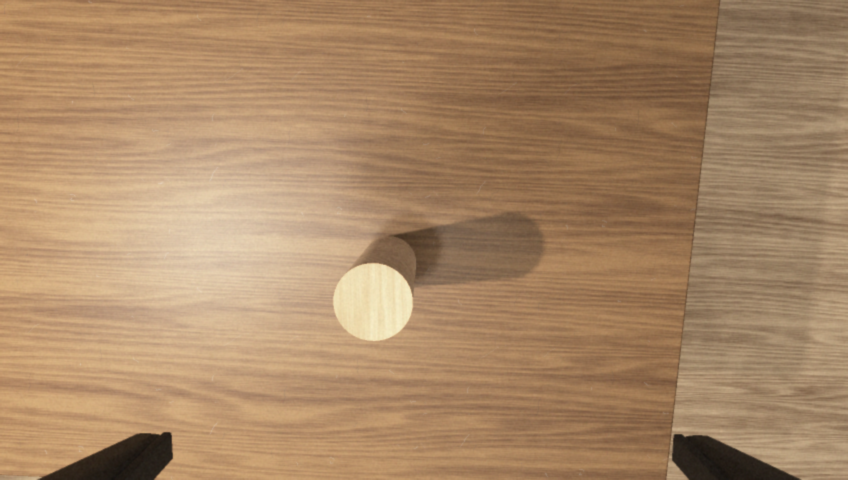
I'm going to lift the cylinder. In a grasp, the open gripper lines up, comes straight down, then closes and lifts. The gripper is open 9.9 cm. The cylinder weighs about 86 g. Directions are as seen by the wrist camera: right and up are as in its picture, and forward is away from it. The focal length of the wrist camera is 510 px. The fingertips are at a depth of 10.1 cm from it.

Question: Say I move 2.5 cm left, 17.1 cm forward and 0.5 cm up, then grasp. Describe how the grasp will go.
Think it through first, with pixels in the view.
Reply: Open fingertips: (283, 306) and (468, 307)
Their height above the table: 10.0 cm
Way in: clear.
The fingers overlap it by 1.9 cm from their tips.
Width at the pads: 3.7 cm
Once gripped, the pads press on it about 15° from head-on.
Weight: about 86 g
Center of mass: (382, 279), 0.7 cm horizontally from the middle of where it's gripped
The pads can hold that.
Answer: It's held firmly, and lifts cleanly.

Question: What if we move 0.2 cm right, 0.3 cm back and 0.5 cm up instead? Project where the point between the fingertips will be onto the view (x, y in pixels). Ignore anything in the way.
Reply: (431, 427)
